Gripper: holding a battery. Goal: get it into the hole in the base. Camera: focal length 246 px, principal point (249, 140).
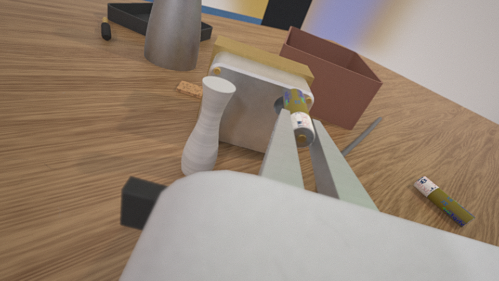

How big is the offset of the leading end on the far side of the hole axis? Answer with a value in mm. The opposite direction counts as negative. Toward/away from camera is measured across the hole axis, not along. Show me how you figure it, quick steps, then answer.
Leading end at (293, 97), hole at (284, 106)
Gap along the axis ≈ 5.6 mm
Pushed straight in, it lands at (292, 94)
Its miss has a component of 9.1 px nearer to the camera
Scale that way ≈ 1.24 px/mm
Offset = 9.1 / 1.24 = 7.3 mm
Answer: -7.3
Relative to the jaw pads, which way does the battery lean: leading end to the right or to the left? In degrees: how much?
0°
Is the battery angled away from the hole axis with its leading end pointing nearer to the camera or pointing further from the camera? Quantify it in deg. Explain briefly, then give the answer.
If it were straight, the battery would be seen about 26° from end-on
It's seen about 25° from end-on
Its rear end leans 26 - 25 = 1° nearer to the camera, so its leading end points further from the camera
Answer: further, 1°
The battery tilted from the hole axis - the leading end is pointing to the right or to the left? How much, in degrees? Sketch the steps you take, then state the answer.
Leading end at (293, 97)
50 mm back along its center line: (301, 137)
If it were straight, that would be at (306, 138)
The difference has a component of 4.8 px to the left
At about 1.94 px/mm, that's 4.8 / 1.94 = 2.5 mm
Its rear end leans asin(2.5 / 50) = 3° that way, so its leading end points to the right
Answer: right, 3°
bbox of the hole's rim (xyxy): [273, 95, 296, 116]
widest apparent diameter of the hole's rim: 23 px
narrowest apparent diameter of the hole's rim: 20 px
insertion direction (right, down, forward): [0.01, -0.57, 0.82]
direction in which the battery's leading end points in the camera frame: [0.06, -0.56, 0.82]
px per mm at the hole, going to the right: 1.4
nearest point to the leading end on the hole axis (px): (285, 109)
